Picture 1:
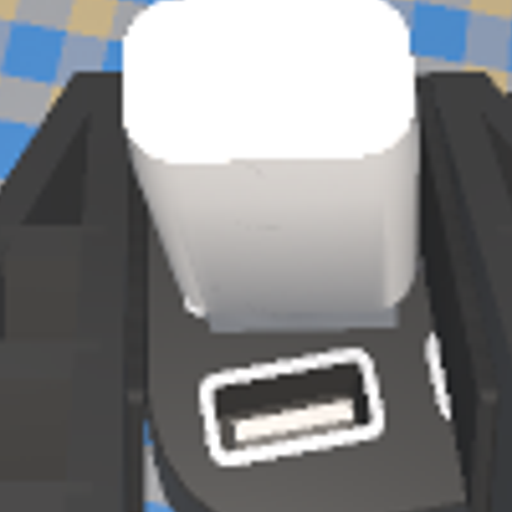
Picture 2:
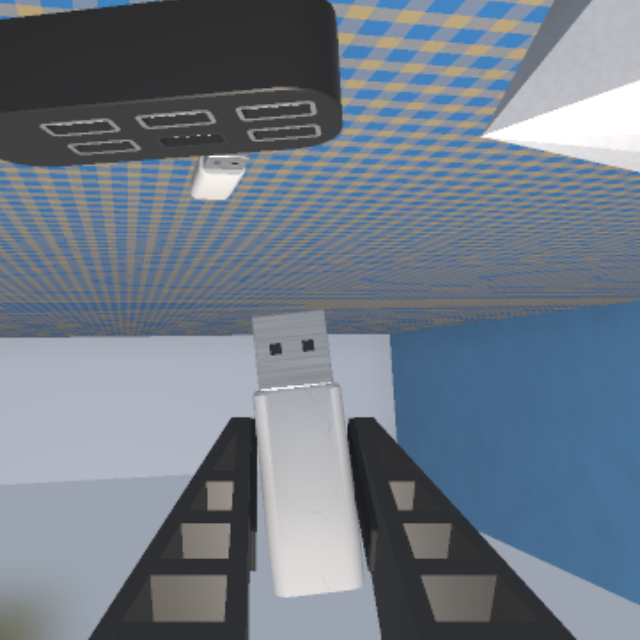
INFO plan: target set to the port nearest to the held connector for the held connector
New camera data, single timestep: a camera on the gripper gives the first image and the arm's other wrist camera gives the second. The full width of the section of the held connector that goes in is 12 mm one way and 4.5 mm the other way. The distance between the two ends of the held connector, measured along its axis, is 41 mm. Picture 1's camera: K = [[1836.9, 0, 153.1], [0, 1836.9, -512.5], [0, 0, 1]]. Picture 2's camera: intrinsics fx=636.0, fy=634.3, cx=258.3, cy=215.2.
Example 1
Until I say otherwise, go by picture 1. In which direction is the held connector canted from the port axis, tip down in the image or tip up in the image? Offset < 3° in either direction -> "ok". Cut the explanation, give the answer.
ok
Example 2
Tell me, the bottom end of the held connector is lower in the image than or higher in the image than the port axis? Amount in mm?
Lower, 0.5 mm
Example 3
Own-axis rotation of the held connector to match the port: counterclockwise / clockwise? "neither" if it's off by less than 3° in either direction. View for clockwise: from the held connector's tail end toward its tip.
Counterclockwise
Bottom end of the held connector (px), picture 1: [301, 293]
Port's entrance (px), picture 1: [291, 406]
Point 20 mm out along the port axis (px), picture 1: [302, 346]
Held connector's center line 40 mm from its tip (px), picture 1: [267, 83]
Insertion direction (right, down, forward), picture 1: [0.02, 0.61, 0.79]
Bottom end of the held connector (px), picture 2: [287, 313]
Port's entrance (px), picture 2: [276, 111]
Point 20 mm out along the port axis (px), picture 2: [279, 218]
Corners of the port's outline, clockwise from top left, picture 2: [240, 108], [309, 103], [311, 113], [245, 119]
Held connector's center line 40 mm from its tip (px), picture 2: [317, 576]
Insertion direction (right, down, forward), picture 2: [-0.02, -0.97, 0.23]
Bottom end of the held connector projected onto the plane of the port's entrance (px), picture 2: [281, 110]
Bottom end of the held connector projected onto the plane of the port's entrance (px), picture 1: [282, 413]
